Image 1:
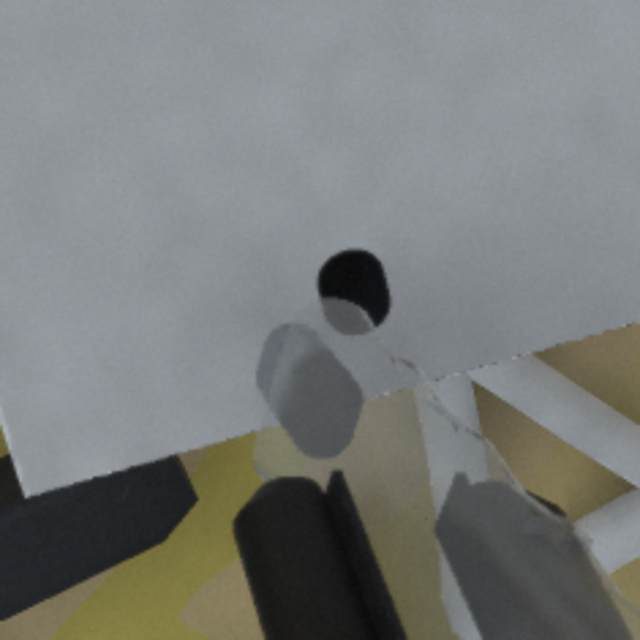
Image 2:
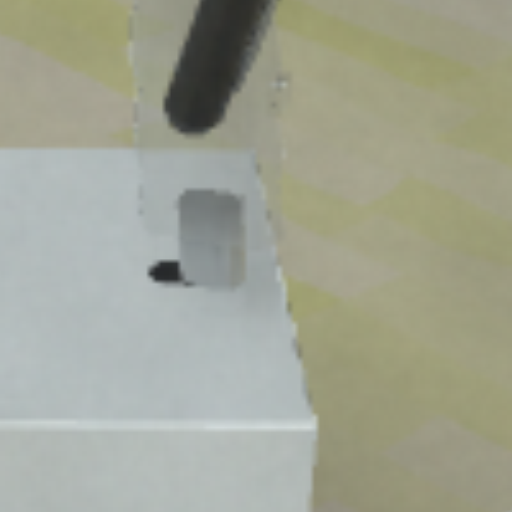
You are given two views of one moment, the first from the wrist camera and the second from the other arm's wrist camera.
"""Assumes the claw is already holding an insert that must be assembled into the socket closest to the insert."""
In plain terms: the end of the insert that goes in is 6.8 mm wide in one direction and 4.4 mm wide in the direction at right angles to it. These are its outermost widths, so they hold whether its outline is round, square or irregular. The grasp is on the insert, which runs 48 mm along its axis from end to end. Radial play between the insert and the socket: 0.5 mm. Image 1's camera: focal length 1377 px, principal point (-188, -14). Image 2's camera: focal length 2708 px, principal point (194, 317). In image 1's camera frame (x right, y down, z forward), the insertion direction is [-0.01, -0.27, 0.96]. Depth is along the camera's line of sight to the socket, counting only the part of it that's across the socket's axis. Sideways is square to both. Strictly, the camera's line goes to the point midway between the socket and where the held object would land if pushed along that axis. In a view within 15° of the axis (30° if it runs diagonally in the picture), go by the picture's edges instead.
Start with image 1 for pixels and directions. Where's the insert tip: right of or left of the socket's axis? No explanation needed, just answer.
left
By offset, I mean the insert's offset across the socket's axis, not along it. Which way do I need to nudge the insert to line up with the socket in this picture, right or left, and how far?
Right, 7.3 mm
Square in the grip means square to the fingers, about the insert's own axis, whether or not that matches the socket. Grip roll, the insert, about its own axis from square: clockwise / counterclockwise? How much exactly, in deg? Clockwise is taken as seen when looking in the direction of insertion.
10° clockwise
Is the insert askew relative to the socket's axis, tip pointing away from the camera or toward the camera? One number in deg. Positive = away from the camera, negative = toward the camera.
5
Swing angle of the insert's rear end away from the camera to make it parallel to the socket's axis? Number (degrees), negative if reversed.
5
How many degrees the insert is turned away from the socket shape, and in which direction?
30° clockwise
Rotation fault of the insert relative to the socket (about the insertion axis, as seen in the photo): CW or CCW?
CW
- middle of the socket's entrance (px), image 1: (354, 292)
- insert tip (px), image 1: (286, 361)
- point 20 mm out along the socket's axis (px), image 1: (474, 440)
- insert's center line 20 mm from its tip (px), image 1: (393, 502)
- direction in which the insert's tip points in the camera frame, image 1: [0.00, -0.18, 0.98]
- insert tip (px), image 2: (213, 278)
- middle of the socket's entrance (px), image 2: (185, 273)
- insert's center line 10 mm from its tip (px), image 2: (210, 187)
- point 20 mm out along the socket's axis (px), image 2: (196, 94)
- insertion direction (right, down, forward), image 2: [-0.06, 0.87, 0.49]
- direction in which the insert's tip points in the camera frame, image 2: [0.04, 0.88, 0.48]
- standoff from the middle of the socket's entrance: 3.2 mm
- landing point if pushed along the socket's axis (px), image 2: (211, 306)
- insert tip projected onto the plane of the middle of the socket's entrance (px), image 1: (272, 340)
